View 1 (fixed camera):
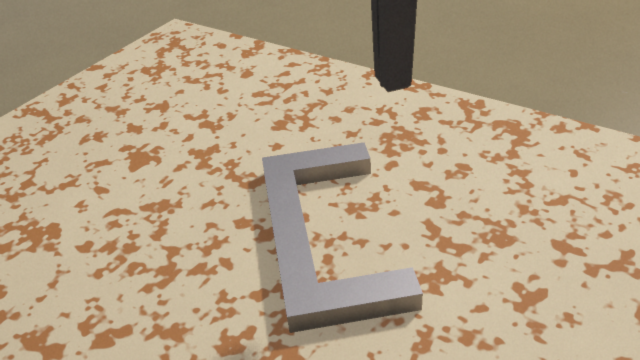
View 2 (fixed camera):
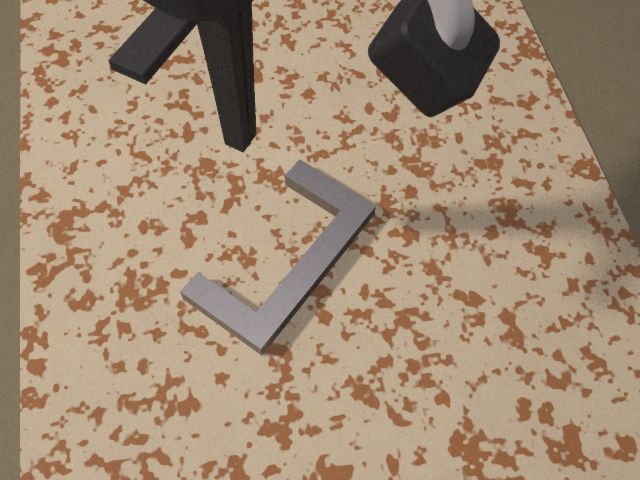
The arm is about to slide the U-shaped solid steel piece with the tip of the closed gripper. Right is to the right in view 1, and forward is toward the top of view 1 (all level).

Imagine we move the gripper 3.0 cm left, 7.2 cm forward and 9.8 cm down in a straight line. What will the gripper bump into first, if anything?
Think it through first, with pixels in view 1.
Path of the gripper's tip: (392, 84) to (335, 162)
Height above the table: 9.5 cm to -0.3 cm
After 10.6 cm, a finger hits the U-shaped solid steel piece at (350, 149).
Answer: The U-shaped solid steel piece
